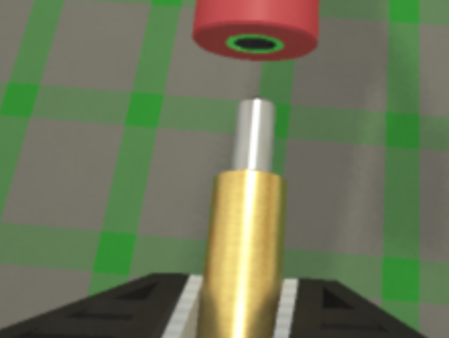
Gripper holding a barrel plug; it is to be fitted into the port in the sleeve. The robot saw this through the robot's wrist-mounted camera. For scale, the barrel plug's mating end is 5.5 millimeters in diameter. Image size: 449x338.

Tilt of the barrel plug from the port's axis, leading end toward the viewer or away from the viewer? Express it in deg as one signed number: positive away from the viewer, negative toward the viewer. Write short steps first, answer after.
If it were straight, the barrel plug would be seen about 77° from end-on
It's seen about 69° from end-on
Its tail end leans 77 - 69 = 8° toward the viewer, so its leading end points away from the viewer
So: 8
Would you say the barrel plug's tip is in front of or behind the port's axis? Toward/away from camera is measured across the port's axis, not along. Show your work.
Leading end at (256, 101), port at (255, 43)
Gap along the axis ≈ 6.0 mm
Pushed straight in, it lands at (259, 59)
Its miss has a component of 15.6 px away from the viewer
Scale that way ≈ 2.06 px/mm
Offset = 15.6 / 2.06 = 7.6 mm
So: behind
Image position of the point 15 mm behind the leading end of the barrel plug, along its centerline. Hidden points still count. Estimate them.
(247, 213)
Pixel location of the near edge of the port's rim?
(255, 37)
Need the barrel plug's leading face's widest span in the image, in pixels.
27
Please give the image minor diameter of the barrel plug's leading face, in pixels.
10
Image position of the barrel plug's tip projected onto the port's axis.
(251, 87)
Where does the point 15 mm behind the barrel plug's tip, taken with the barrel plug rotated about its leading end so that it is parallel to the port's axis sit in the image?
(248, 216)
